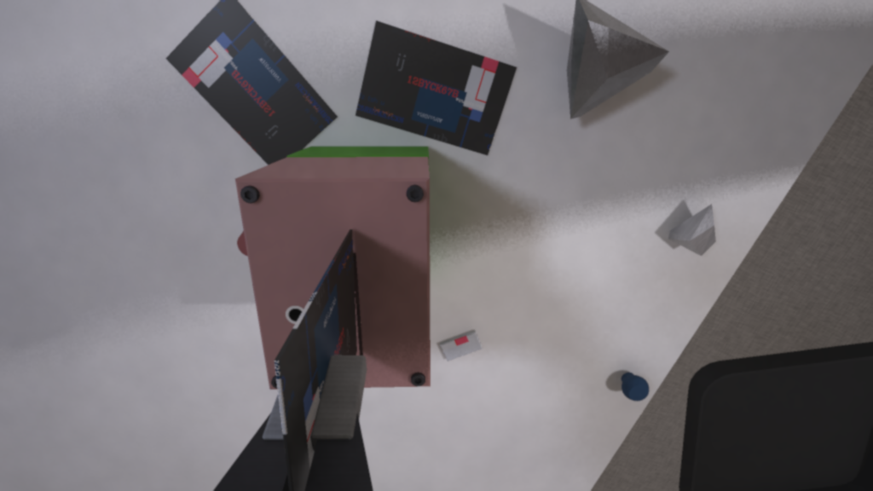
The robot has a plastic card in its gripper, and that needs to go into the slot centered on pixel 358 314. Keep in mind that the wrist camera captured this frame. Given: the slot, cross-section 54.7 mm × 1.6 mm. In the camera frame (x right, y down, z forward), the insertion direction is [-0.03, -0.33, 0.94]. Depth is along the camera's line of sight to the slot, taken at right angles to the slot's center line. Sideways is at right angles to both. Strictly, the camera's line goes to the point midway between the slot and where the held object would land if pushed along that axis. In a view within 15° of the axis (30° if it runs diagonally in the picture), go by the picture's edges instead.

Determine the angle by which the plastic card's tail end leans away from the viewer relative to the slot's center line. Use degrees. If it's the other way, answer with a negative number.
-1
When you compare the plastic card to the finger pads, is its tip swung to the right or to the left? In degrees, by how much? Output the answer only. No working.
Left, 1°
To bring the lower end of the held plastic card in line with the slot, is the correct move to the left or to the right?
Right
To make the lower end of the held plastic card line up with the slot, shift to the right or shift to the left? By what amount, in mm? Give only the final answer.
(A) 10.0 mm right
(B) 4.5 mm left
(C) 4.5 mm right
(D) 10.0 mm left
C
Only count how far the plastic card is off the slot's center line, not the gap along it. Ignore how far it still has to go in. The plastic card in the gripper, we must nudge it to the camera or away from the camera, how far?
Away from the camera, 9.6 mm.
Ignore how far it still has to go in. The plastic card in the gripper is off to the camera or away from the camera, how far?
To the camera, 9.6 mm.
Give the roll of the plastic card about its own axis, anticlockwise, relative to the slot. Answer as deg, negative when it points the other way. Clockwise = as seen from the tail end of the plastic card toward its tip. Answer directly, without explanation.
-2
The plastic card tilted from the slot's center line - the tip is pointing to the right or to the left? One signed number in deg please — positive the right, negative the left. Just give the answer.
0
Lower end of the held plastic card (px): (353, 293)
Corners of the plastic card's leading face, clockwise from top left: (350, 232), (352, 232), (357, 347), (354, 347)
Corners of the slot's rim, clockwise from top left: (352, 254), (356, 254), (364, 367), (360, 367)
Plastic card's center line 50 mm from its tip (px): (327, 367)
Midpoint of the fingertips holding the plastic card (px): (329, 362)
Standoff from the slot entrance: 1.5 mm
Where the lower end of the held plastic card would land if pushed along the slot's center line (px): (354, 291)
